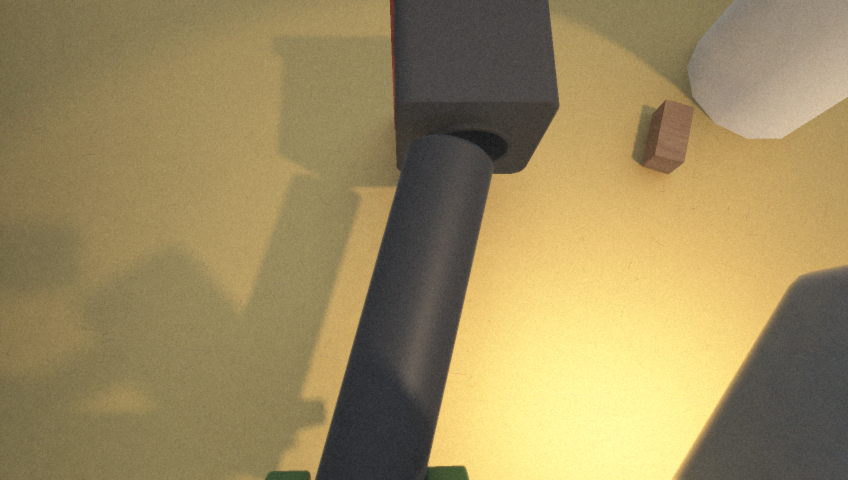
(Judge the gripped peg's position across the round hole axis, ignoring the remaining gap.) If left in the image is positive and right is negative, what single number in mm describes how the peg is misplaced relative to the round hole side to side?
+5 mm
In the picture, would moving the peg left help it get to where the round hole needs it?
No
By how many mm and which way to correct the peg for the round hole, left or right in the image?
5 mm right
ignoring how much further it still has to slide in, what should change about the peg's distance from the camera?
make it farther
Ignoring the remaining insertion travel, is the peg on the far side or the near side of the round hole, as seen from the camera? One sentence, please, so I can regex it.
It is on the near side.
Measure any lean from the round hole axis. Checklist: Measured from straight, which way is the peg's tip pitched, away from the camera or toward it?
The tip is pitched 2.7° away from the camera.
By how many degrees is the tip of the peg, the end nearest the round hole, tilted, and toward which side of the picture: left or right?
14.8° to the right
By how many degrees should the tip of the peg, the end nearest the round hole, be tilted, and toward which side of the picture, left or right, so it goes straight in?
14.8° to the left
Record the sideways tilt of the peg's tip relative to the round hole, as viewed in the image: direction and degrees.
Right, 14.8°
